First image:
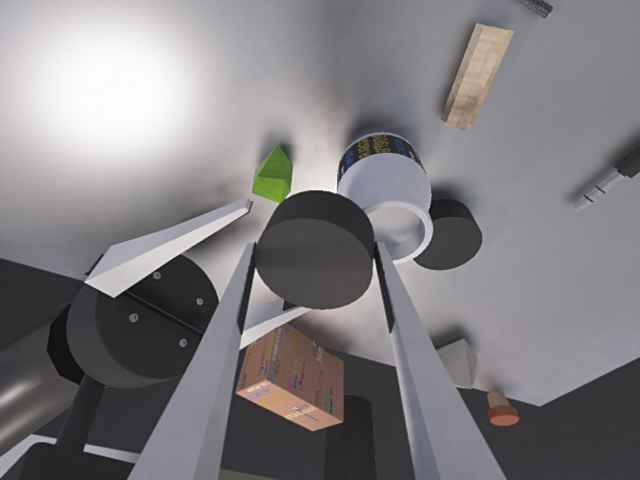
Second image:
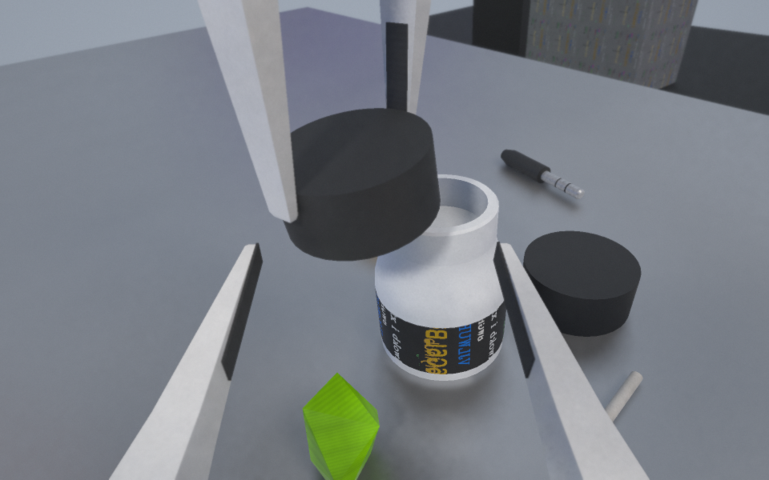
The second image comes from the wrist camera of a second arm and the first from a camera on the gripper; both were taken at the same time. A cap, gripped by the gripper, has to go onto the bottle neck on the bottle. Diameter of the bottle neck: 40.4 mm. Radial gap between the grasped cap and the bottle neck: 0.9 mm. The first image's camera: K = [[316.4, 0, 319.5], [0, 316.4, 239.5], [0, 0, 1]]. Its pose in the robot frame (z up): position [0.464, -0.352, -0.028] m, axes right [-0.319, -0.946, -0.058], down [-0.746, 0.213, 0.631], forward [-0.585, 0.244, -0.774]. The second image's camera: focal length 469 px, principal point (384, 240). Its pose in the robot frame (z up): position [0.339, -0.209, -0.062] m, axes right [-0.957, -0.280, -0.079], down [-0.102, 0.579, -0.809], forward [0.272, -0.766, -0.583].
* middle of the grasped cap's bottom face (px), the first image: (320, 236)
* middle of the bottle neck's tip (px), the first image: (389, 235)
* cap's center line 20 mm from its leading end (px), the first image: (312, 267)
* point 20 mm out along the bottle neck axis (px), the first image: (394, 264)
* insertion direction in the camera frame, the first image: [0.06, -0.63, 0.77]
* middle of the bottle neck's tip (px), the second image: (439, 200)
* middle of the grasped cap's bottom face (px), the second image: (362, 209)
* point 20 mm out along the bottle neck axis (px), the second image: (438, 148)
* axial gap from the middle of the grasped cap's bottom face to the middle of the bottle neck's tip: 12.3 mm
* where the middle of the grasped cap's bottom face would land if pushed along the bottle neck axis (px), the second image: (367, 242)
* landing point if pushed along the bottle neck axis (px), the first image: (322, 220)

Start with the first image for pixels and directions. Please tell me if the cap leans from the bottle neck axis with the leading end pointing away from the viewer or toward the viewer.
away

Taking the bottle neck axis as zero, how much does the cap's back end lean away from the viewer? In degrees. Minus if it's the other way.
-3

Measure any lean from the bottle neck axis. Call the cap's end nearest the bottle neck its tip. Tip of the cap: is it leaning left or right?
Right.

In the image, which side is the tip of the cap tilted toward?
Right

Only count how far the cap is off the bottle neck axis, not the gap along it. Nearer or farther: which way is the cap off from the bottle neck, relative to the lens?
Nearer

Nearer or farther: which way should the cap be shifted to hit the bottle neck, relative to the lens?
Farther

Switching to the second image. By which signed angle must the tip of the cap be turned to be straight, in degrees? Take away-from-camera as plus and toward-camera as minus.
-4°

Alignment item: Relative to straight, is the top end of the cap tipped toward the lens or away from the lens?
The top end is tipped 4° toward the lens.
